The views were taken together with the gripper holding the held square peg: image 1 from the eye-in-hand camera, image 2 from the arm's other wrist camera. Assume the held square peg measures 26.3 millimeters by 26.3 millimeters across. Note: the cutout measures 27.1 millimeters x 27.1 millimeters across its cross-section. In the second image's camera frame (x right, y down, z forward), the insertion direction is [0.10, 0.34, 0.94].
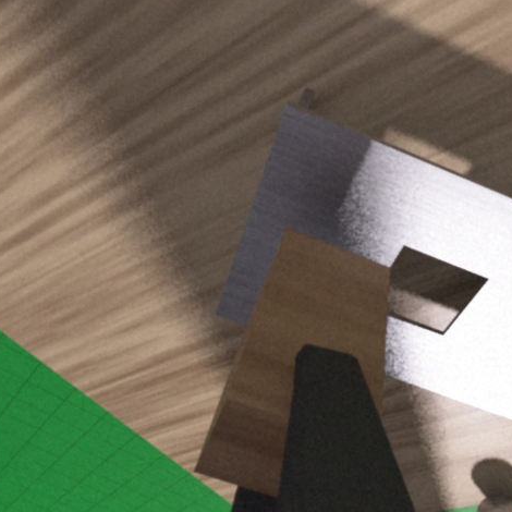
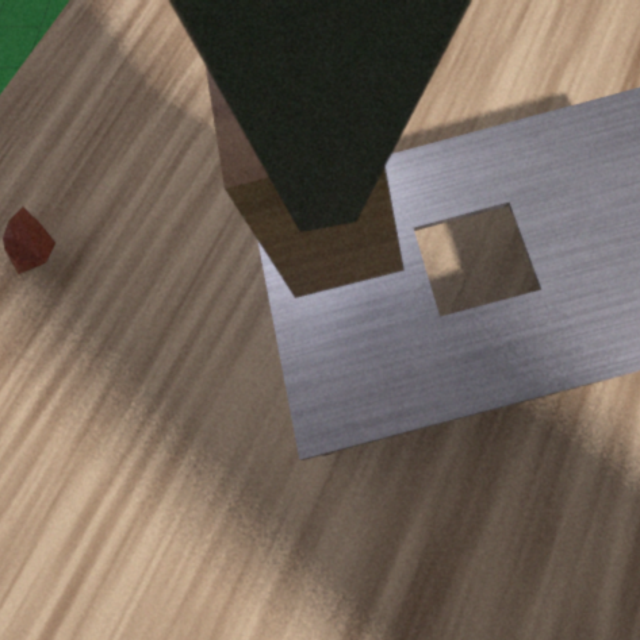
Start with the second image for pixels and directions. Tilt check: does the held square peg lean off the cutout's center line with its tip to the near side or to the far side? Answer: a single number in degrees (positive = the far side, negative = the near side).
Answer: 0
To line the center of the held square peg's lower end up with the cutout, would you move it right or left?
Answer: right
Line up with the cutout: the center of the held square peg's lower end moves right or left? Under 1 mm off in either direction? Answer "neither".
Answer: right
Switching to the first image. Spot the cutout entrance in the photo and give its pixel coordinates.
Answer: x=425, y=293
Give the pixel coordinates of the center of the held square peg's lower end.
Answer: x=319, y=284
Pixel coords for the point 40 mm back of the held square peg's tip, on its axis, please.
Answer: x=288, y=426
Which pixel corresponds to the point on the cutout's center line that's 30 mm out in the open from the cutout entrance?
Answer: x=427, y=374
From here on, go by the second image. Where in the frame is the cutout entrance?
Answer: x=475, y=257
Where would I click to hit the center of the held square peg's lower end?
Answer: x=338, y=236
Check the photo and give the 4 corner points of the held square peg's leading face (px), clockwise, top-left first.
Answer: x=277, y=203, x=379, y=177, x=404, y=270, x=295, y=298
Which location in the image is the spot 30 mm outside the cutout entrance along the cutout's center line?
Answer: x=480, y=197
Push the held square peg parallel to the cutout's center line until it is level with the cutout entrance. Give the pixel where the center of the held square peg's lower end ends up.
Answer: x=351, y=269
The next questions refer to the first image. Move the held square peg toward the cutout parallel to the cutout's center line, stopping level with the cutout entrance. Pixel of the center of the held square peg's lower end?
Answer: x=329, y=239
